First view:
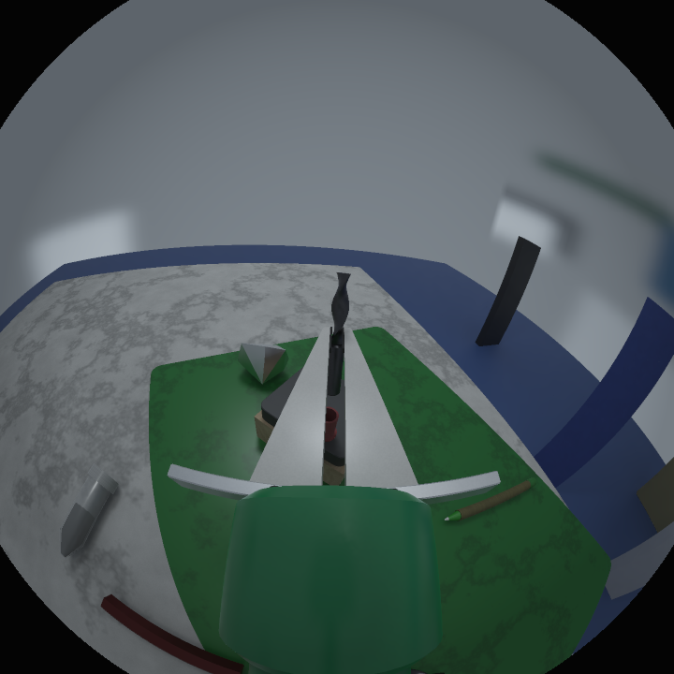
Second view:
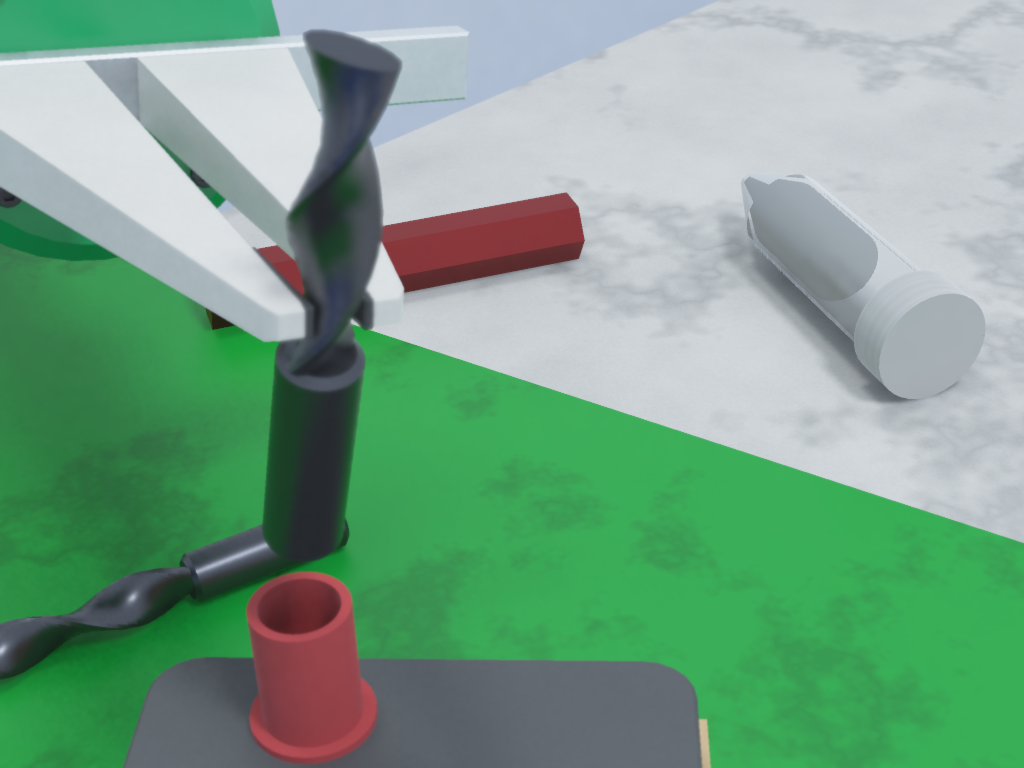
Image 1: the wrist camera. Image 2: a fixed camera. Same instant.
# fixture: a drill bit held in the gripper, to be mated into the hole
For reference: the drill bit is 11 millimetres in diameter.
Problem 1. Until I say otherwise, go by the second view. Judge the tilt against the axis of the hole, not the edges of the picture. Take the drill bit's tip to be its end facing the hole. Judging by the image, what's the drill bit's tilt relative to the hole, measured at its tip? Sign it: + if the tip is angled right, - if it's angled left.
-8°
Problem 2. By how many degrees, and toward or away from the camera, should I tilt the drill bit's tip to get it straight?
15 degrees, toward the camera.
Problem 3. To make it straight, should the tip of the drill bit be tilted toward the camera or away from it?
The tip should be tilted 15° toward the camera.
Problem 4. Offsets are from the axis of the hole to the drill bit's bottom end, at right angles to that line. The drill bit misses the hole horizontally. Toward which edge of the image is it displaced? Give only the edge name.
right
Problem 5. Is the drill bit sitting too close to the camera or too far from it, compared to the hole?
Too close
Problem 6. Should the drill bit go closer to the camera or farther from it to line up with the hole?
Farther
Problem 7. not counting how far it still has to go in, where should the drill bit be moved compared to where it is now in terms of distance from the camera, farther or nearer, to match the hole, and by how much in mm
farther, 5.6 mm
